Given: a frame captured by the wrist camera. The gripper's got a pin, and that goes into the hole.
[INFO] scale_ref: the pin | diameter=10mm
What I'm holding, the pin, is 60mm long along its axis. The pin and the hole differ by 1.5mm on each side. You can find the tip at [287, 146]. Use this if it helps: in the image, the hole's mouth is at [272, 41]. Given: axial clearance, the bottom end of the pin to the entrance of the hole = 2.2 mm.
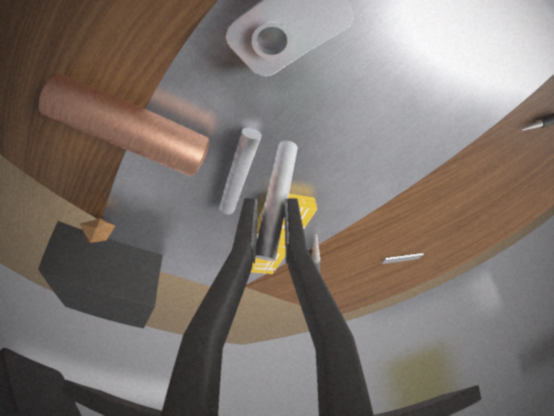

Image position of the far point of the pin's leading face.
[290, 152]

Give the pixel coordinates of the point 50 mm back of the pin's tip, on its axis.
[268, 237]

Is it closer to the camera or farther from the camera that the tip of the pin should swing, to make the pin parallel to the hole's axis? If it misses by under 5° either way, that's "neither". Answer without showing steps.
farther

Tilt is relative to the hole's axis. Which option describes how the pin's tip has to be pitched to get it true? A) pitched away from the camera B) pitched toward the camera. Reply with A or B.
A

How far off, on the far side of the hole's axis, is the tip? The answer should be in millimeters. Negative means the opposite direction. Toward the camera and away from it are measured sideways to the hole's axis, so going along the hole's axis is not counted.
55.7

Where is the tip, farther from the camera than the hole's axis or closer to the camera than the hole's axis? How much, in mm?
farther, 55.7 mm

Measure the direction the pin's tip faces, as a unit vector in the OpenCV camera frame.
[0.19, -0.91, 0.36]

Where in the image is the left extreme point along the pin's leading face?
[278, 146]

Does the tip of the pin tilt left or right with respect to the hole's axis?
right

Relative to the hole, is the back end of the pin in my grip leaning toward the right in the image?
No

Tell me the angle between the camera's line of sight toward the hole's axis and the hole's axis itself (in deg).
11°

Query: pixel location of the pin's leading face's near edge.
[285, 140]
